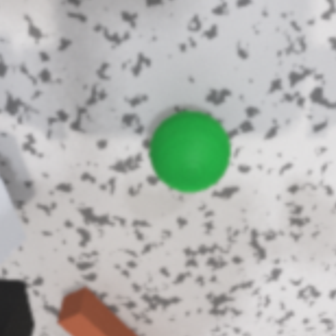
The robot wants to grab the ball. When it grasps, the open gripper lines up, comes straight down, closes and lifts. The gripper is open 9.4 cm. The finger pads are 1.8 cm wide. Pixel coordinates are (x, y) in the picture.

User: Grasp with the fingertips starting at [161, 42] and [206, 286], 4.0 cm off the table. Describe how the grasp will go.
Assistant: The fingers miss it, and close on air.
